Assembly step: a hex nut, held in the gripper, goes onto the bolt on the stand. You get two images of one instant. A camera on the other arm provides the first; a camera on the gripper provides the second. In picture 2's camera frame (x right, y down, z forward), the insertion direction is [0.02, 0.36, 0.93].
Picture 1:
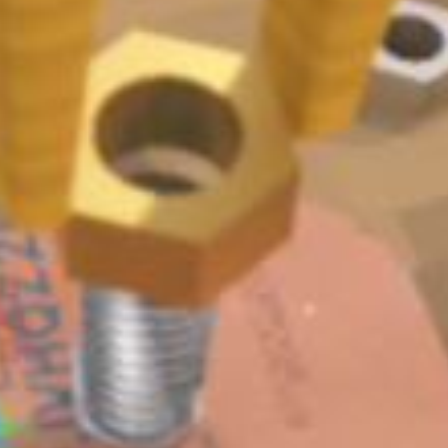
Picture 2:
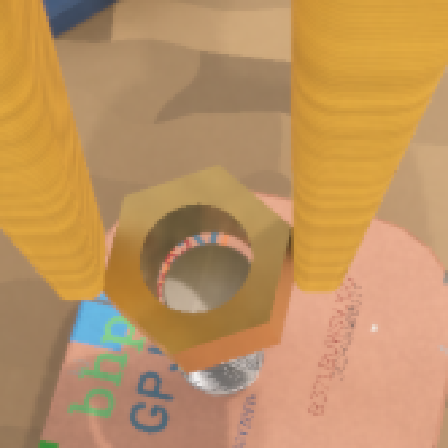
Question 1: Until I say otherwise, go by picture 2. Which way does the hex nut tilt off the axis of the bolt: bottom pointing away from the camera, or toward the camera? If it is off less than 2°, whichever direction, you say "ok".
away
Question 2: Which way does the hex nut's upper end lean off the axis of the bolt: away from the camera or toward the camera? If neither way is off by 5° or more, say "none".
none
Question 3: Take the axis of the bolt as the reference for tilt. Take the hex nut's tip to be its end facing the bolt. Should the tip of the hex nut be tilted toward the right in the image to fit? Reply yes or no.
no
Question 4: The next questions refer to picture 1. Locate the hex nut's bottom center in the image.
(162, 207)
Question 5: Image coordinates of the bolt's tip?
(160, 218)
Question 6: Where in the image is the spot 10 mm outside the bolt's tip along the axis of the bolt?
(174, 119)
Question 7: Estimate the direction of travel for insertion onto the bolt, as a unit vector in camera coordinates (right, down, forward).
[-0.02, 0.71, 0.70]
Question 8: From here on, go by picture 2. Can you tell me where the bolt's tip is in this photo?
(211, 287)
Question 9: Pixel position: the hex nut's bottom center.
(210, 283)
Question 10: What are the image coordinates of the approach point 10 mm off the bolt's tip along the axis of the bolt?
(205, 248)
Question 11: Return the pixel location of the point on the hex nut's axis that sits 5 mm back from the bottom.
(201, 268)
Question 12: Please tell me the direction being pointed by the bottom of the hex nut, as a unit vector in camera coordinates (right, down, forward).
[0.13, 0.28, 0.95]
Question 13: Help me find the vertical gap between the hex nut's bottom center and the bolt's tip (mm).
1
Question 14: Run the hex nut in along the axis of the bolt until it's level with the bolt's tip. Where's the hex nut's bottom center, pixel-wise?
(211, 288)
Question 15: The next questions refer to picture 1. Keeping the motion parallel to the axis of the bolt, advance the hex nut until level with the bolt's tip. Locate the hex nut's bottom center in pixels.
(160, 219)
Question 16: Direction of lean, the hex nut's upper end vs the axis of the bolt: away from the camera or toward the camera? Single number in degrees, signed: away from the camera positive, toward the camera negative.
-7
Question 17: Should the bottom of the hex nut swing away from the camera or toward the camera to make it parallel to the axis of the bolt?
toward
